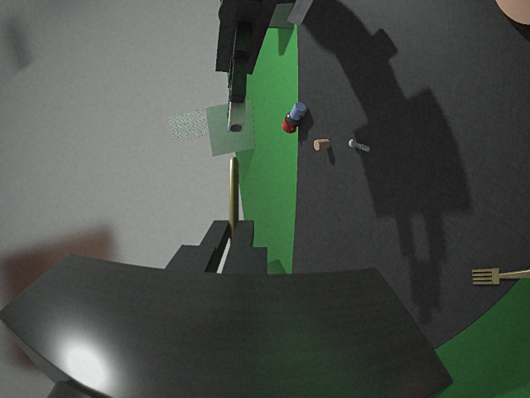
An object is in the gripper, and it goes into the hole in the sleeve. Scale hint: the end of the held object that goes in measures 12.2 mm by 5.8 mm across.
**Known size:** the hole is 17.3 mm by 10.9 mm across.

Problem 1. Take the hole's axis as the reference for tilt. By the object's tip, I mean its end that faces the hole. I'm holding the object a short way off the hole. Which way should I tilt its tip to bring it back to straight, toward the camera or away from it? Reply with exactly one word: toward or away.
toward
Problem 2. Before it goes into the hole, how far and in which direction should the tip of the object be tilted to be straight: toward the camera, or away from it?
7° toward the camera
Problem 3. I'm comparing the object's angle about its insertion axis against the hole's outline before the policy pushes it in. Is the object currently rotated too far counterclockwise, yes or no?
Yes.
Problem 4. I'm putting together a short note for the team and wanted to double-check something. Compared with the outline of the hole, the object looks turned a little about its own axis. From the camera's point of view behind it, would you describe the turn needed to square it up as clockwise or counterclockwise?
Clockwise
